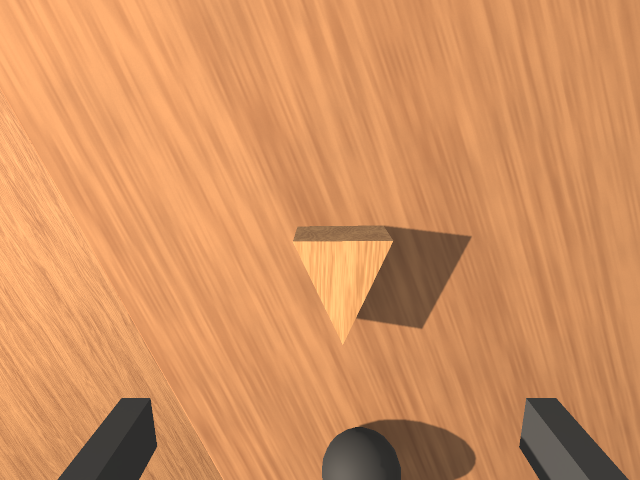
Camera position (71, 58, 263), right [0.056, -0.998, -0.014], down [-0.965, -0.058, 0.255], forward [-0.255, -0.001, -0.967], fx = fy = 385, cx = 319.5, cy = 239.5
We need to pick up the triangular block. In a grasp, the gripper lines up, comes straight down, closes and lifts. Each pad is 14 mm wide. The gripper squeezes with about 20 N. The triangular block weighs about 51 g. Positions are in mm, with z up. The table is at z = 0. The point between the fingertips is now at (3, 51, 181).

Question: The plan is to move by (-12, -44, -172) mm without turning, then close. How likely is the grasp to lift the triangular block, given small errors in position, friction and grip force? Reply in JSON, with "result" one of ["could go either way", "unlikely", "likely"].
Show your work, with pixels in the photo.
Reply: Open fingertips: (326, 262) and (459, 261)
Their height above the table: 10 mm
Way in: a finger hits the triangular block at (325, 268).
Answer: {"result": "unlikely"}
